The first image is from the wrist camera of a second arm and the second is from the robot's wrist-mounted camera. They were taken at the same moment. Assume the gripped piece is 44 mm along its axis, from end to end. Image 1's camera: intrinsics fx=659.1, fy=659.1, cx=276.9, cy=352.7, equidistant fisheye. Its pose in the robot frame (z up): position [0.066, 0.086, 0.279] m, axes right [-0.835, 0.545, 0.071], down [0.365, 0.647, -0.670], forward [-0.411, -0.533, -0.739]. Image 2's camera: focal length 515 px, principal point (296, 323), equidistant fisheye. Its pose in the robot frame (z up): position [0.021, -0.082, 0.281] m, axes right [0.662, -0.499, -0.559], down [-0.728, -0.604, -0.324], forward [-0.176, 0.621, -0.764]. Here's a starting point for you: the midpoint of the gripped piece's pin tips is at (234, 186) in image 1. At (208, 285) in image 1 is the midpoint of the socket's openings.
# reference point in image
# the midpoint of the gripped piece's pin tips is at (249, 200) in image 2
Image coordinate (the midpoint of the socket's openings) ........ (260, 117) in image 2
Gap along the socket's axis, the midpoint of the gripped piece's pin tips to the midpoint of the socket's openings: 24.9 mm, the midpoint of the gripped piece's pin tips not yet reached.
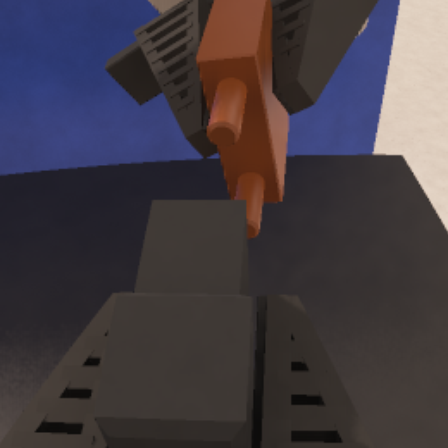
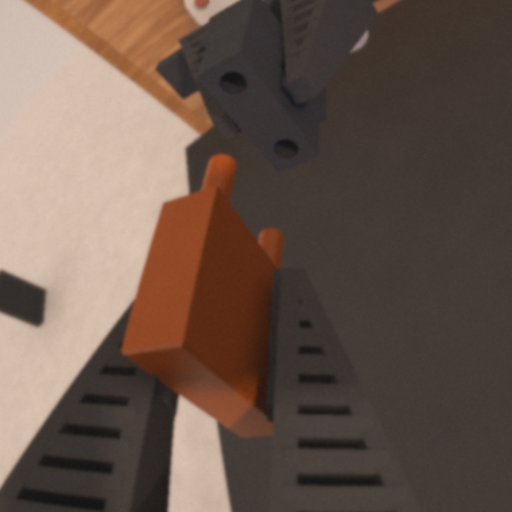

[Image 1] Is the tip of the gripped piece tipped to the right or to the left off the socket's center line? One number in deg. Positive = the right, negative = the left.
-2

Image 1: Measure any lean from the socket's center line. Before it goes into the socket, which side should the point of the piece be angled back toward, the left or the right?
It should be angled back toward the right.

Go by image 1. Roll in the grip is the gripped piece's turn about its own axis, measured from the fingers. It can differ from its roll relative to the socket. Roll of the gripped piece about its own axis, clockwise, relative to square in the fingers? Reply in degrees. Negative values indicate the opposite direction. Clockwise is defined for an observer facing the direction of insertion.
-25

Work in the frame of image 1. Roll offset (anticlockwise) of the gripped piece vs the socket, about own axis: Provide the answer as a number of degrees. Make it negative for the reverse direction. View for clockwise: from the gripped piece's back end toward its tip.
-8

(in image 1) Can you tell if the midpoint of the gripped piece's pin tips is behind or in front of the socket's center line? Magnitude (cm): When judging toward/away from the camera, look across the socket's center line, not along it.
0.3 cm behind

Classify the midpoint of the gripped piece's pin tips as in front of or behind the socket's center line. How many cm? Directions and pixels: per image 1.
0.3 cm behind

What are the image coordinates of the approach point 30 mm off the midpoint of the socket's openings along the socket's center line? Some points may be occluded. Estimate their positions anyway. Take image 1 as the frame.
(222, 155)

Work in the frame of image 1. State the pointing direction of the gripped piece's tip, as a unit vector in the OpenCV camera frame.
[-0.06, 0.83, -0.55]

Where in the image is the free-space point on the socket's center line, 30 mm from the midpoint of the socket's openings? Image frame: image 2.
(248, 205)

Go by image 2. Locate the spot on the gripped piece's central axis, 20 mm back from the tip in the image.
(235, 278)

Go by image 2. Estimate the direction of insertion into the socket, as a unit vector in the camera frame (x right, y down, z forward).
[0.03, -0.85, 0.53]

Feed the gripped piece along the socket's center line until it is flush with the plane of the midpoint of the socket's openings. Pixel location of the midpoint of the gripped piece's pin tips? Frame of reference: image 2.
(259, 129)

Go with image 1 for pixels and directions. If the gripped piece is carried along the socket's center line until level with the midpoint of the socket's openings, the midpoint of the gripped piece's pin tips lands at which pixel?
(224, 297)
